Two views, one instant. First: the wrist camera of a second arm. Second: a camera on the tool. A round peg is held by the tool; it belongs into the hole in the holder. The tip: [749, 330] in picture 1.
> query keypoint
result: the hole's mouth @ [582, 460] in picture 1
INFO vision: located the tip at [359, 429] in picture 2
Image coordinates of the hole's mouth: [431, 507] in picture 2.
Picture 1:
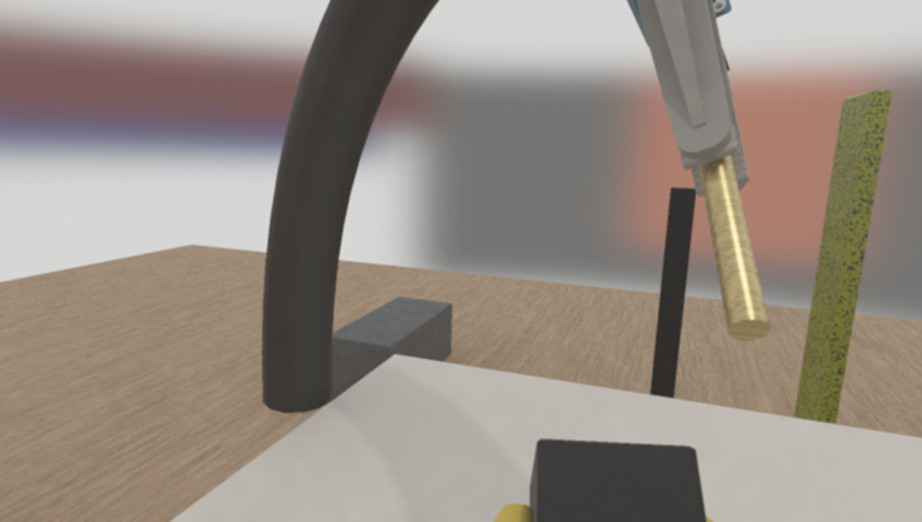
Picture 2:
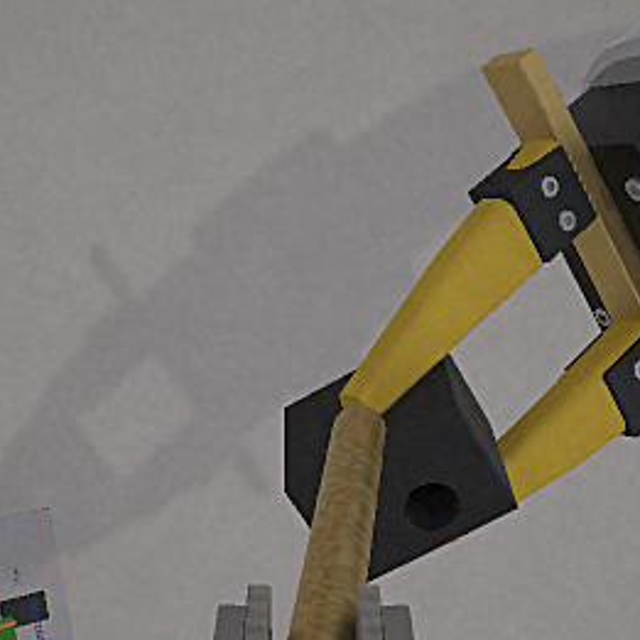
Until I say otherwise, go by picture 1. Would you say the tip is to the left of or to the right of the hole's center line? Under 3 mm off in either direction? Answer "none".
right

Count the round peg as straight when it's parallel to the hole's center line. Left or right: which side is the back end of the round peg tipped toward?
Right

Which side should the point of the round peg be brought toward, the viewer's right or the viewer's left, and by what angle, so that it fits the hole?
The viewer's right, 2°

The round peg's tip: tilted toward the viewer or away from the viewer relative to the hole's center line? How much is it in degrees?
7 degrees toward

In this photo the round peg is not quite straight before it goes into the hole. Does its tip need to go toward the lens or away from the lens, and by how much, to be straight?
Away from the lens, 7°
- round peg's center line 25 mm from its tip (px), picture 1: [730, 237]
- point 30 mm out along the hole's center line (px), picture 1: [575, 315]
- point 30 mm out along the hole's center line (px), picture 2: [452, 606]
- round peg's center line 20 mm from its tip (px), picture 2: [347, 499]
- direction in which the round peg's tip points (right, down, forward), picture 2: [0.12, -0.43, 0.90]
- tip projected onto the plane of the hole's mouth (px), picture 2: [350, 355]
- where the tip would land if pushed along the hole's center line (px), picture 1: [779, 467]
